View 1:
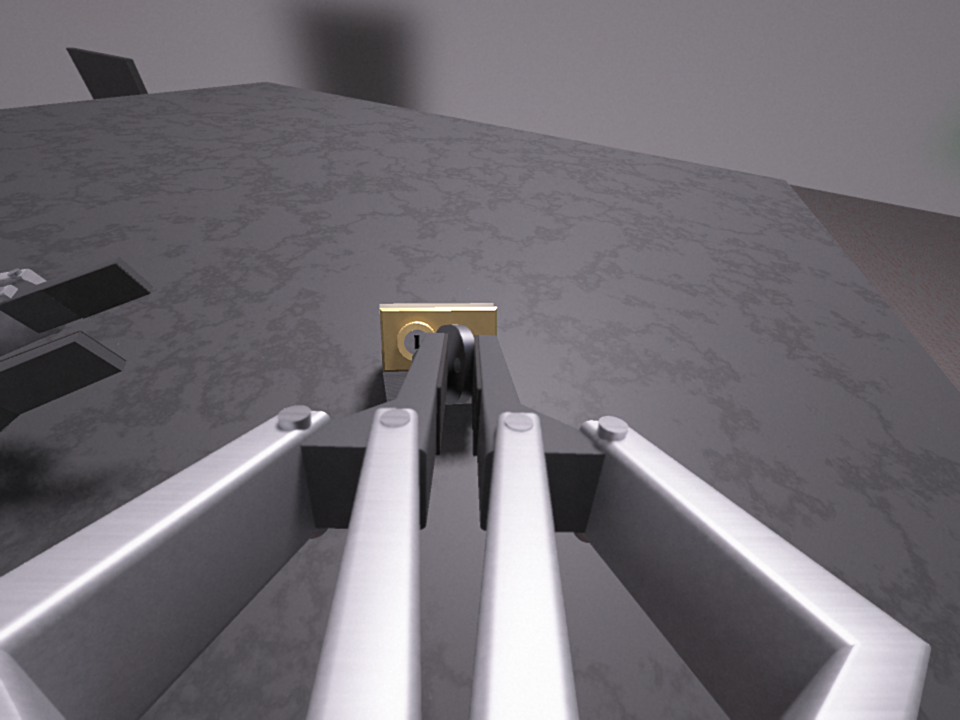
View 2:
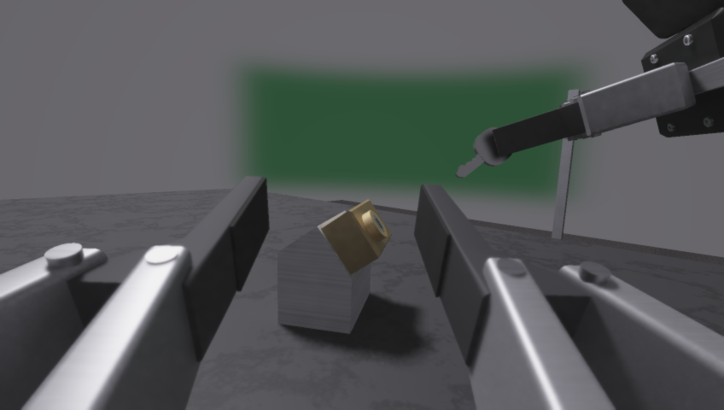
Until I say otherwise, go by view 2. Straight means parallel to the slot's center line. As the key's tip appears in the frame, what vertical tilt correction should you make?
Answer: Tip tilted up
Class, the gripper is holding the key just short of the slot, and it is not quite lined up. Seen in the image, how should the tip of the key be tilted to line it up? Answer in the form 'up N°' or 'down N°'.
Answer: up 6°
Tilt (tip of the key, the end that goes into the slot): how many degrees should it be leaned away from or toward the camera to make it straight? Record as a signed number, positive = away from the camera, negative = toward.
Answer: 21°
